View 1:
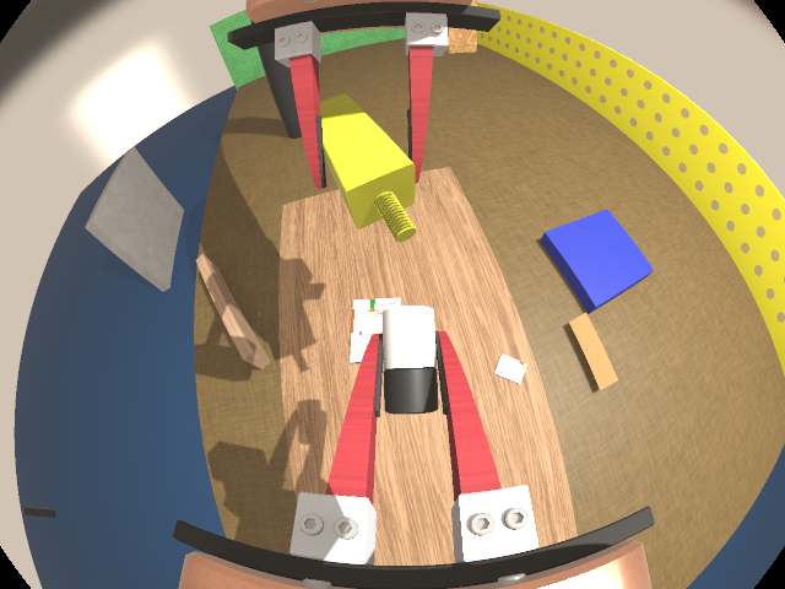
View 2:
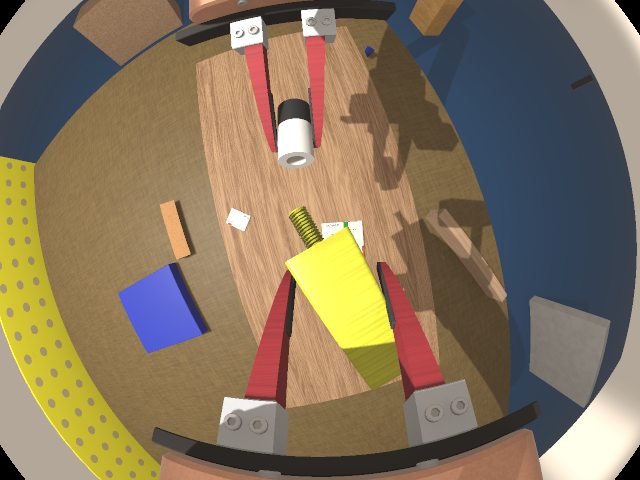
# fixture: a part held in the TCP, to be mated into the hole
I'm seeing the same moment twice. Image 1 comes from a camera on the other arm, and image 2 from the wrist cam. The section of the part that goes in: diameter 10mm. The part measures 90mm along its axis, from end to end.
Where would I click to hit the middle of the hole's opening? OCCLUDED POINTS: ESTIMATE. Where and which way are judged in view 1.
x=408, y=312
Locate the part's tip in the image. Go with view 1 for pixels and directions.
x=406, y=235
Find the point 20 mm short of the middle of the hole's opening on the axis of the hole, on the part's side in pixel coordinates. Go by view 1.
x=405, y=263
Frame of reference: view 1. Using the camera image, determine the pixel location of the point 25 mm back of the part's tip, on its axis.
x=379, y=191
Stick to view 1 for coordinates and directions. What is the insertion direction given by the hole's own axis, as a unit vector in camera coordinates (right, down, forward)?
[0.03, 0.96, -0.29]
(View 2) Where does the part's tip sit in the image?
x=296, y=211
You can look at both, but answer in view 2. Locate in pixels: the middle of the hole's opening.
x=296, y=160
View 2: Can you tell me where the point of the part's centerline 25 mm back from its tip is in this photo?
x=322, y=256
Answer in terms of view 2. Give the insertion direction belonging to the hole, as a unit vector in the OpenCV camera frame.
[-0.08, -0.99, 0.13]
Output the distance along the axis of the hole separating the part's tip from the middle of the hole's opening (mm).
30.3
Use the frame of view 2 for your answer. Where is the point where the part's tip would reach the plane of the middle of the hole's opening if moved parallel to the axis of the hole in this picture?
x=293, y=156
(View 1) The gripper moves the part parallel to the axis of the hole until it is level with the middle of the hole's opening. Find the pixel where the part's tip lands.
x=409, y=308
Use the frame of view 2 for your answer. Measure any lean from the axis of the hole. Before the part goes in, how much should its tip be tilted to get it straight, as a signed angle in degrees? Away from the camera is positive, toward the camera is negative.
-3°
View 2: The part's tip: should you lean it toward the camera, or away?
toward
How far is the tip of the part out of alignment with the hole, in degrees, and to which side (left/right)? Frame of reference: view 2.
25 degrees, left
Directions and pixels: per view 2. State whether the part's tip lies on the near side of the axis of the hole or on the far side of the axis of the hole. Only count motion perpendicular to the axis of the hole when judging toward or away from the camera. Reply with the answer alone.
Near side
